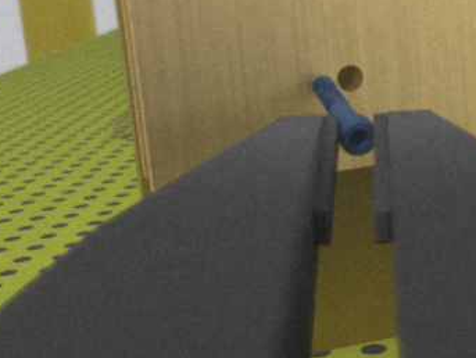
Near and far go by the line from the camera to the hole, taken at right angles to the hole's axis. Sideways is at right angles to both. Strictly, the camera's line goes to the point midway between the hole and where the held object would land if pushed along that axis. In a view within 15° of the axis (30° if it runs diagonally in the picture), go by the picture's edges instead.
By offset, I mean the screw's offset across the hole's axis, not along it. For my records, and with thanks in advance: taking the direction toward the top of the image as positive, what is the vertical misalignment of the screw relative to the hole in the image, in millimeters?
-3.2 mm
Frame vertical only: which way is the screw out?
Toward the bottom
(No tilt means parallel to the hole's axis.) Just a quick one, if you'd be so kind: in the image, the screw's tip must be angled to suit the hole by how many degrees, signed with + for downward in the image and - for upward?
+11°
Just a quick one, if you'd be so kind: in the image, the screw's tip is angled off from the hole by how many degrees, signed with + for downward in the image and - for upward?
-11°
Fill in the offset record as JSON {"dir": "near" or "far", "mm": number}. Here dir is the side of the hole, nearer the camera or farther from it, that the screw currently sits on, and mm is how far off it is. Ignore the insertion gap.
{"dir": "near", "mm": 5.3}
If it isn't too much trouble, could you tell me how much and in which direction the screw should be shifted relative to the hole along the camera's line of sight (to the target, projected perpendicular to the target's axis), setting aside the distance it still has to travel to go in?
5.3 mm away from the camera
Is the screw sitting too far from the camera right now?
No
